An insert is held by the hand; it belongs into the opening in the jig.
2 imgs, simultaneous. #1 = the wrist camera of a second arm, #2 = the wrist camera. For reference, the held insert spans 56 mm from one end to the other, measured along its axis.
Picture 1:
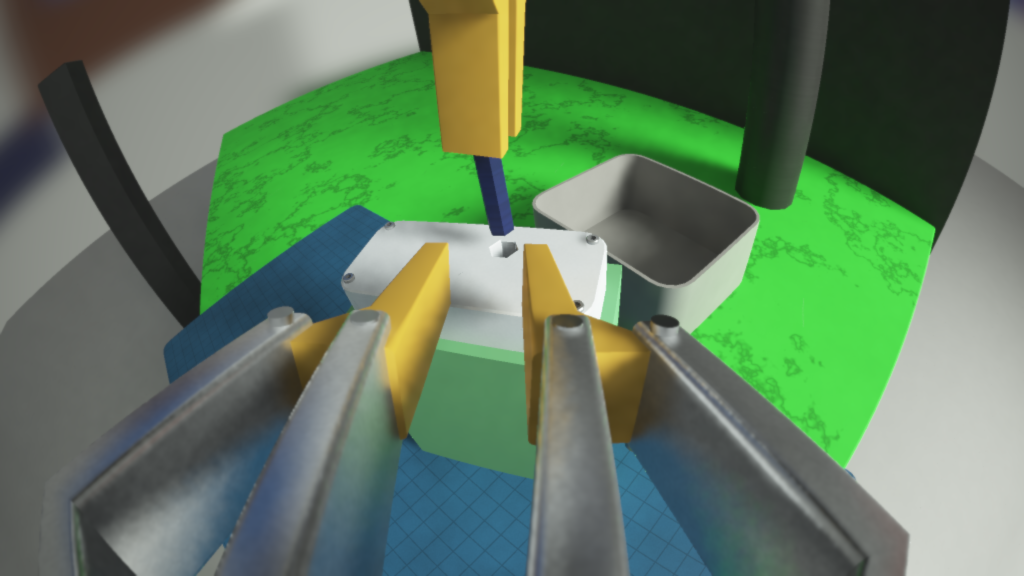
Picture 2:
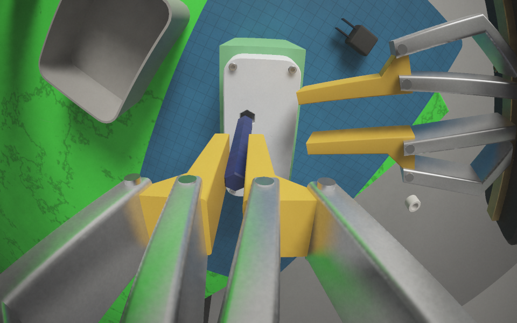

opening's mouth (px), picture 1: [503, 248]
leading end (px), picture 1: [501, 230]
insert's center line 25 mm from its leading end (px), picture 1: [488, 165]
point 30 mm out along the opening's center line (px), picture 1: [489, 174]
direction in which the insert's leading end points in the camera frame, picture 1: [0.15, 0.74, 0.66]
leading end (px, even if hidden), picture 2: [245, 122]
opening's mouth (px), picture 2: [246, 118]
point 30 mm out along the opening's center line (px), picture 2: [244, 140]
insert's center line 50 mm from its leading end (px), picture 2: [236, 173]
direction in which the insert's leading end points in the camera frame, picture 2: [0.04, -0.54, 0.84]
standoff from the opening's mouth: 7.6 mm
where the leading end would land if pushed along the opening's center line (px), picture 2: [245, 117]
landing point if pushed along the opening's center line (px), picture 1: [505, 247]

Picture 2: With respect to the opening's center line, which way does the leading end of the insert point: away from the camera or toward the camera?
toward

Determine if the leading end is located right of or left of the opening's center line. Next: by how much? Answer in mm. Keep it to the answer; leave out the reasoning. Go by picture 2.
left, 0.6 mm

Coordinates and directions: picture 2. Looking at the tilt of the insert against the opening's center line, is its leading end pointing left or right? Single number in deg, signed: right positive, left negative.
1.5

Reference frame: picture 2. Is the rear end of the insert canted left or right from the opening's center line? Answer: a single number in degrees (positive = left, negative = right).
1.5
